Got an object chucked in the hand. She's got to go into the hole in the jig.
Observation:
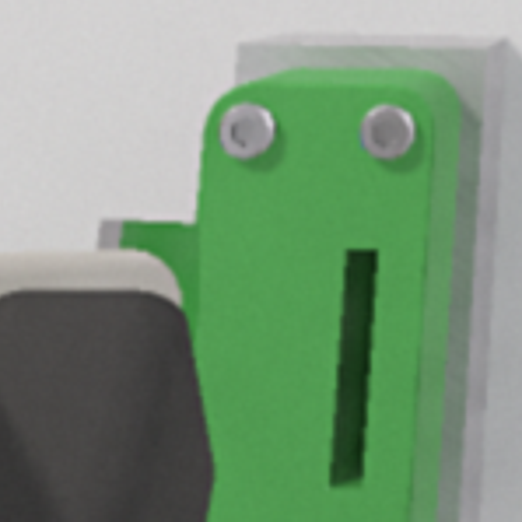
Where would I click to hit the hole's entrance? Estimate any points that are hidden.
(354, 367)
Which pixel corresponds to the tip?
(190, 347)
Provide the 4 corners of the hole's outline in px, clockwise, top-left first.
(345, 248), (379, 248), (362, 488), (328, 488)
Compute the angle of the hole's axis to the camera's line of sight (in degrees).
16°
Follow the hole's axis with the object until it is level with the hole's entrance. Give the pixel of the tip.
(244, 301)
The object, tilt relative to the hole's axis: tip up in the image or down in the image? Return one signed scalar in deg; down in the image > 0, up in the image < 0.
10
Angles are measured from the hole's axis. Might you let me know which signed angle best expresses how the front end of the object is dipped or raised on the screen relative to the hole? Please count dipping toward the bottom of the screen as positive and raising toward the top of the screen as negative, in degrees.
+10°
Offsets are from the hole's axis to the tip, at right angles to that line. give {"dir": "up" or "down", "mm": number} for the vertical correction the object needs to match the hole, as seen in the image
{"dir": "down", "mm": 7.6}
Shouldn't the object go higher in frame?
No
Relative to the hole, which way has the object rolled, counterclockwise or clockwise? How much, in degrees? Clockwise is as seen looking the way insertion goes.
0°
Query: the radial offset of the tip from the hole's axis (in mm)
14.9 mm
